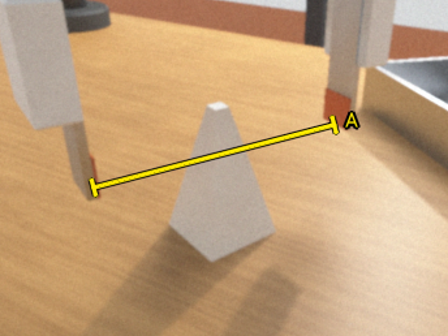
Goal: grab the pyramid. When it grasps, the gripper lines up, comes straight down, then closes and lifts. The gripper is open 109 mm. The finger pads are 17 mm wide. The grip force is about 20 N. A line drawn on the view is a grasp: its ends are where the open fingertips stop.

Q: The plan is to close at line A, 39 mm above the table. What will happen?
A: It's held firmly, and lifts cleanly.
